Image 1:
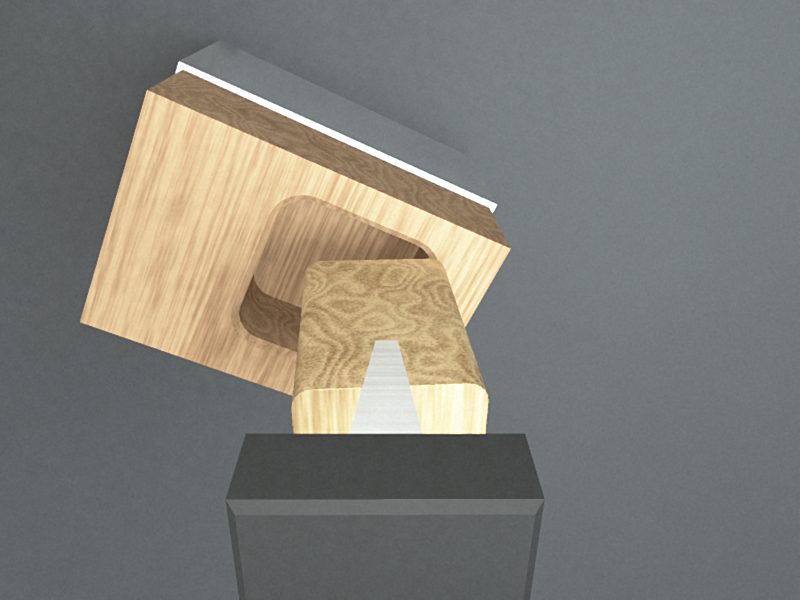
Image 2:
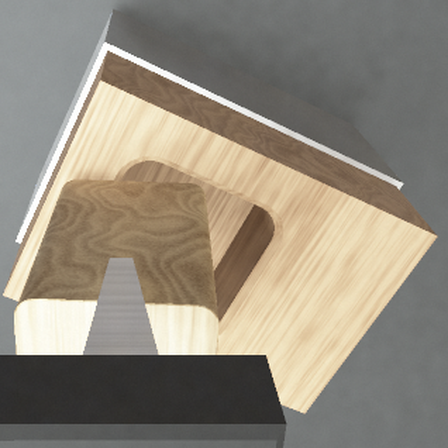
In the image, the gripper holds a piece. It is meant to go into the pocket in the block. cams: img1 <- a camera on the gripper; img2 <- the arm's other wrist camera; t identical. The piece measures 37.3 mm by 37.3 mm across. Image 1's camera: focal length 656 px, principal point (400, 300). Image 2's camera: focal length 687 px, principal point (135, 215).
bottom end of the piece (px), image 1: (375, 321)
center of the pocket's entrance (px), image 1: (334, 295)
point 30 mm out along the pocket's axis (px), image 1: (328, 352)
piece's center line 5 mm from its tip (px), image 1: (376, 330)
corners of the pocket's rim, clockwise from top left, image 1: (286, 192), (442, 258), (374, 384), (230, 331)
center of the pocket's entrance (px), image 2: (174, 255)
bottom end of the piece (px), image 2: (132, 246)
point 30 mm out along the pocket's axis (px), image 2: (179, 317)
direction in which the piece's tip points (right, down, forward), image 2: [0.05, -0.42, 0.91]
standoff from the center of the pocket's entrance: 5.0 mm
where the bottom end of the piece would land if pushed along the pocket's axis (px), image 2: (132, 237)
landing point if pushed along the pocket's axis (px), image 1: (375, 312)
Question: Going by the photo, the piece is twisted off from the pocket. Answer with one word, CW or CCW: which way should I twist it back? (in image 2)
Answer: CW
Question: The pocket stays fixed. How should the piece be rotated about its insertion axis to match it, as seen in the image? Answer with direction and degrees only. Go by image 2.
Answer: clockwise 24 degrees
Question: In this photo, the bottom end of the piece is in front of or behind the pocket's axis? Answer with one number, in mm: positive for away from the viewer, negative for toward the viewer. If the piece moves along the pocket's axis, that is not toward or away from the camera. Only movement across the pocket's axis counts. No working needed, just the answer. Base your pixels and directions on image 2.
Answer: -6.0
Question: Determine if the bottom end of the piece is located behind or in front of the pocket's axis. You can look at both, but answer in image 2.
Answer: in front
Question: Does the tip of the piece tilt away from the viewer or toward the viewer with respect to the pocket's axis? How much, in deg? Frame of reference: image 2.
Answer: 1° away
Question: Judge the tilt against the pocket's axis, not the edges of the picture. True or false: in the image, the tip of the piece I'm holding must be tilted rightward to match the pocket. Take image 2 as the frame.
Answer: False
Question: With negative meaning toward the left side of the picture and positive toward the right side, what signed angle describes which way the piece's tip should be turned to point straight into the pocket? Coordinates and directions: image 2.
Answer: -2°
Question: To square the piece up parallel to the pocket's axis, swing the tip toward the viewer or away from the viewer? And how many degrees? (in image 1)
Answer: 1° away
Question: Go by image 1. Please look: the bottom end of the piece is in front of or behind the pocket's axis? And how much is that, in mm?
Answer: 4.9 mm behind
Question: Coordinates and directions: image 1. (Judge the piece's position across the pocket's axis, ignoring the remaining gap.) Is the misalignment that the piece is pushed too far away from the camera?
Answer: Yes
